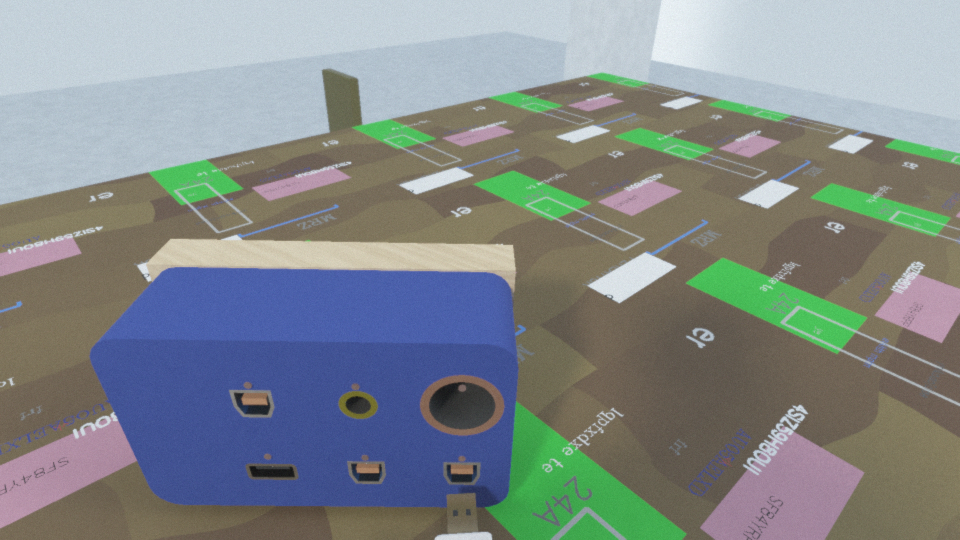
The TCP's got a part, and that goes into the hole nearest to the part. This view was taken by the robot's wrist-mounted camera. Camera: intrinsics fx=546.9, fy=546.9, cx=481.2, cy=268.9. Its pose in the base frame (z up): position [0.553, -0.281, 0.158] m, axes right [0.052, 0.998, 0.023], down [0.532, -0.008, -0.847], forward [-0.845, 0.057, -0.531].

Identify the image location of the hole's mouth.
(461, 473)
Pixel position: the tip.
(460, 500)
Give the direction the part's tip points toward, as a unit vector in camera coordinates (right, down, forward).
[-0.08, -0.61, 0.79]
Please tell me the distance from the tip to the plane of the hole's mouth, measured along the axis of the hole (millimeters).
6 mm
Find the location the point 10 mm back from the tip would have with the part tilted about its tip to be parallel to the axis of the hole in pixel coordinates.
(459, 533)
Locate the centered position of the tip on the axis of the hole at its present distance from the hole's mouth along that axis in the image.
(461, 492)
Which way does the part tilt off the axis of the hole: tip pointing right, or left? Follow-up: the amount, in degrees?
Left, 4 degrees
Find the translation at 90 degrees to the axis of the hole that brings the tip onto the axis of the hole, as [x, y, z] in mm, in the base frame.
[0.0, 0.1, 3.5]
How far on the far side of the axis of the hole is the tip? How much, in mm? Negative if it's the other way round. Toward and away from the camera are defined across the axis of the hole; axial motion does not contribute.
3
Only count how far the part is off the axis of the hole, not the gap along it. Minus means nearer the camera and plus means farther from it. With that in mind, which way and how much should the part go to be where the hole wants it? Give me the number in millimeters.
-3 mm
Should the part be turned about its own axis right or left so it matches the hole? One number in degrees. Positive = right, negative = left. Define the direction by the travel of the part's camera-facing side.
0
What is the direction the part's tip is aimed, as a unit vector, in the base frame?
[-1.00, -0.03, 0.09]
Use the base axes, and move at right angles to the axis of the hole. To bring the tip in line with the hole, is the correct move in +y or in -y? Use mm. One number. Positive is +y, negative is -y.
0
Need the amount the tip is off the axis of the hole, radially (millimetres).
3 mm
